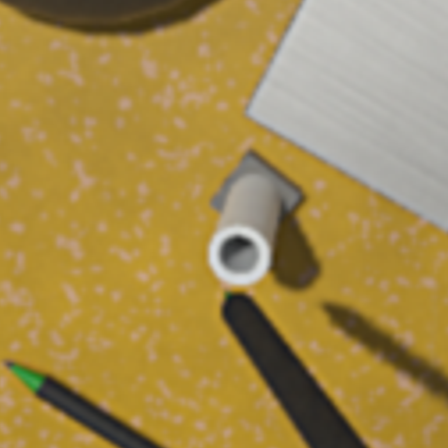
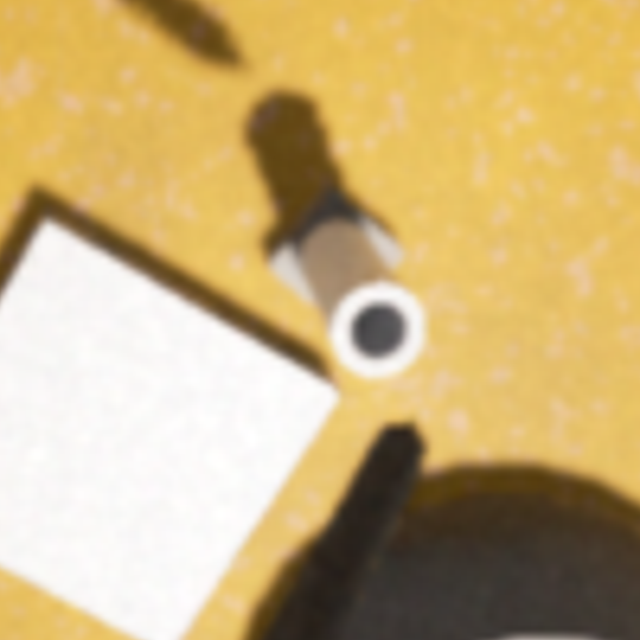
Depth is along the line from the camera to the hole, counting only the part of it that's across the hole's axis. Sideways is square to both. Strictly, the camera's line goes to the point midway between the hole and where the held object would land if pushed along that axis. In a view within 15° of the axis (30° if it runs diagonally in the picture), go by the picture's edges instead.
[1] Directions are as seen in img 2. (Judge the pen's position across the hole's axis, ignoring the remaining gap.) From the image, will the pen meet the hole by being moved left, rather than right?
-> No
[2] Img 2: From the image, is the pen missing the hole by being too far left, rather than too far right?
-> Yes
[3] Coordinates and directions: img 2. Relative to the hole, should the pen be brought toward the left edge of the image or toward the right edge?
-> It should be brought toward the right edge.
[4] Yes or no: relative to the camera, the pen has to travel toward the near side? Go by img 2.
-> Yes
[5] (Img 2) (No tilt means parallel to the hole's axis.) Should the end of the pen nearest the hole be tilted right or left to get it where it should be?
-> left
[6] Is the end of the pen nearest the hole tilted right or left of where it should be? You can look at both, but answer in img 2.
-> right
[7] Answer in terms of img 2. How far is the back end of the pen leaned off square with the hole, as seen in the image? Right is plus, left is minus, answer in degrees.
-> -15°
